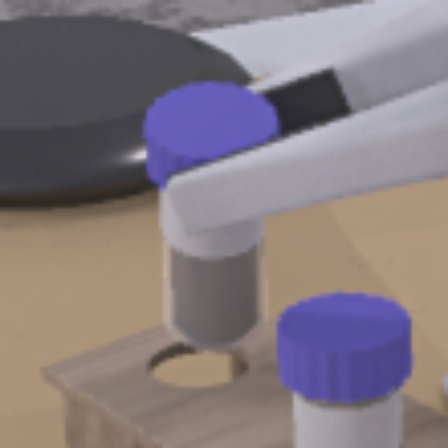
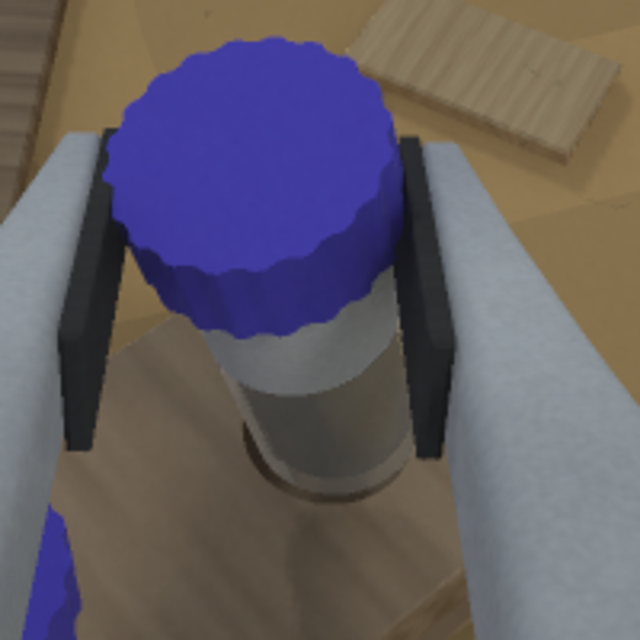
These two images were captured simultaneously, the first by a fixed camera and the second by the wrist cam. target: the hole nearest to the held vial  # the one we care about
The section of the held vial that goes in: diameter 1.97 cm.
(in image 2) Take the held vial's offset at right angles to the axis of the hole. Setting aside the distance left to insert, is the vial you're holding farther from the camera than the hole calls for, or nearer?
Nearer
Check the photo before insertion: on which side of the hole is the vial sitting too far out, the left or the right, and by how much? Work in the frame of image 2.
The right, 1 mm
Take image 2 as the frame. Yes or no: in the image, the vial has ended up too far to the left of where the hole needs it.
No
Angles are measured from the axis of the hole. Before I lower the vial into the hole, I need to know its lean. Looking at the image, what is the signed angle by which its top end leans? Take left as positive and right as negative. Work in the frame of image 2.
12.4°
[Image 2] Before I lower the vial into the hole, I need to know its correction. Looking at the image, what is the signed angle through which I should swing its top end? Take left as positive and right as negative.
-12.4°
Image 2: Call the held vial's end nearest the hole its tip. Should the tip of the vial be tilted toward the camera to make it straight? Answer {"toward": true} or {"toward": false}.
{"toward": true}
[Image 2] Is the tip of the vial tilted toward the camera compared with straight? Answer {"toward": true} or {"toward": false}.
{"toward": false}
